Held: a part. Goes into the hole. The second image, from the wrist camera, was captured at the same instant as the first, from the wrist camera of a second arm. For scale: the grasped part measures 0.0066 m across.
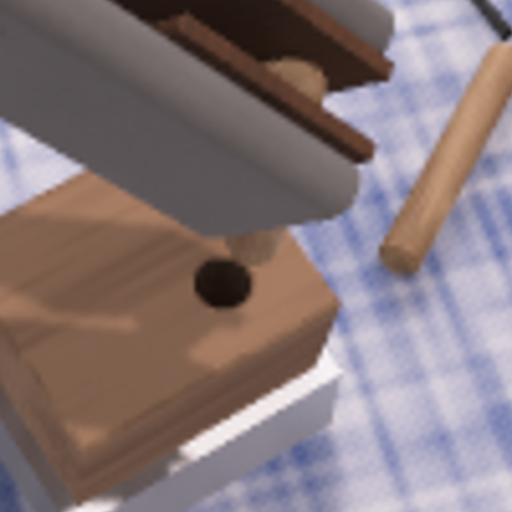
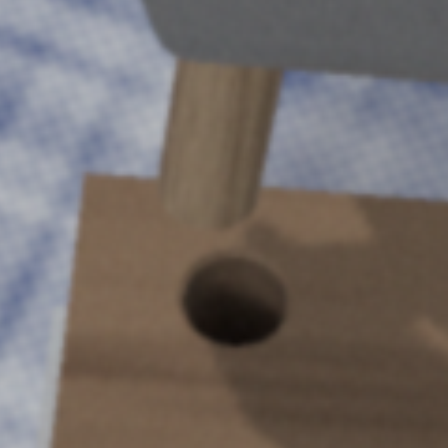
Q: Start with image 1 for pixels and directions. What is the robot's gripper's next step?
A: Swing the part's tail end 5° farther from the camera, pivoting on its tip. Shift the part 2.2 mm left and 1.2 mm closer to the camera. Then slide it straight in.
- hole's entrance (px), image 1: (223, 282)
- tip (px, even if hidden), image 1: (252, 241)
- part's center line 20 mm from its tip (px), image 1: (269, 175)
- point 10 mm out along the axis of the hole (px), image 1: (231, 246)
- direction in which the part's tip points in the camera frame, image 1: [-0.03, 0.31, 0.95]
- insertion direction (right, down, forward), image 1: [-0.06, 0.40, 0.92]
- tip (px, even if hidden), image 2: (206, 196)
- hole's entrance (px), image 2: (235, 298)
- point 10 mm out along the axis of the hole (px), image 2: (242, 212)
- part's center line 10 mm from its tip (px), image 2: (224, 96)
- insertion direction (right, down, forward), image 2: [-0.06, 0.65, 0.76]
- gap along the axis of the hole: 10.3 mm
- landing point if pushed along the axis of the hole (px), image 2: (200, 285)
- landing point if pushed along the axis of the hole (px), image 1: (243, 278)

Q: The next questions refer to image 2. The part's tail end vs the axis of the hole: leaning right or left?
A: right

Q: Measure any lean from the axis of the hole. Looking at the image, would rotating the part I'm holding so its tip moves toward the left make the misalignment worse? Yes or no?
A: Yes
